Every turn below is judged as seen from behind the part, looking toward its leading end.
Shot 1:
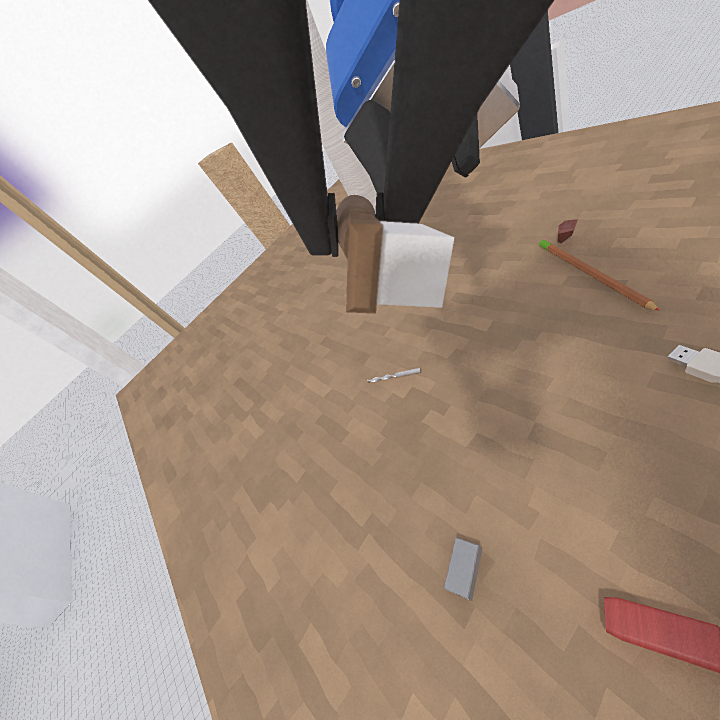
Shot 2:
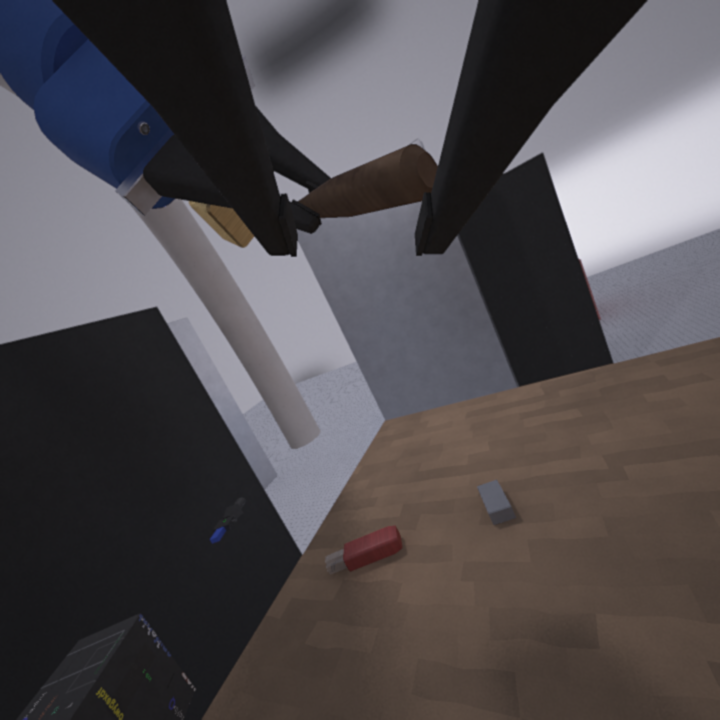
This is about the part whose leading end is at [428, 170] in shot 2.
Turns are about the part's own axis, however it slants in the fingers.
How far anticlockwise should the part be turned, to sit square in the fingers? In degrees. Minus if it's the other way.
4
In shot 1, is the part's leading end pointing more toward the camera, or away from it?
away
